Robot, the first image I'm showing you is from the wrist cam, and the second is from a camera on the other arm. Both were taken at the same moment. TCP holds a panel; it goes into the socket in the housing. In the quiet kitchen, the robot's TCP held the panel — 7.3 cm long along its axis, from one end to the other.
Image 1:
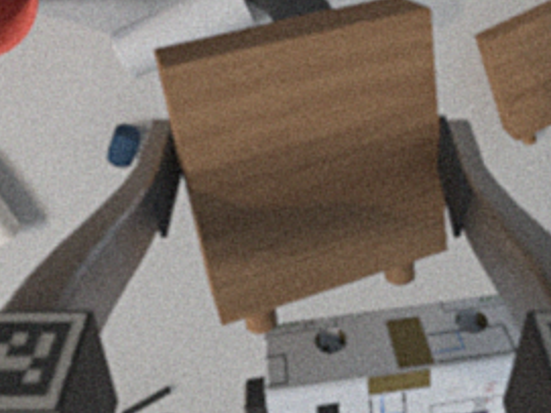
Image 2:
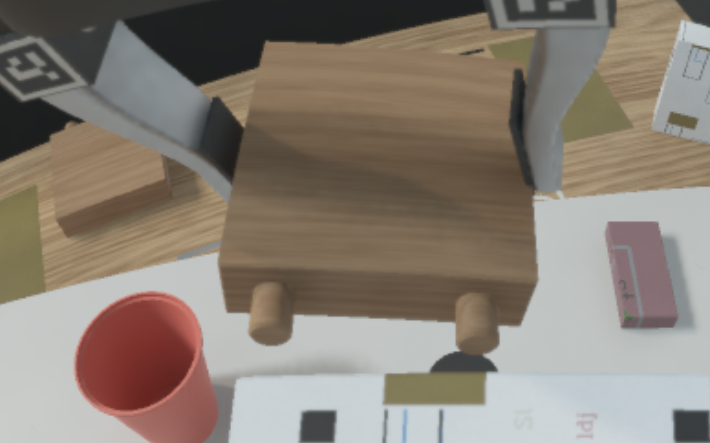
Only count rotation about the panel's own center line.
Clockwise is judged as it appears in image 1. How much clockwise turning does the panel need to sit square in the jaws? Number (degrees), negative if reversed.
19
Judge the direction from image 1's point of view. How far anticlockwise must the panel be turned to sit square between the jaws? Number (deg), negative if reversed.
-19
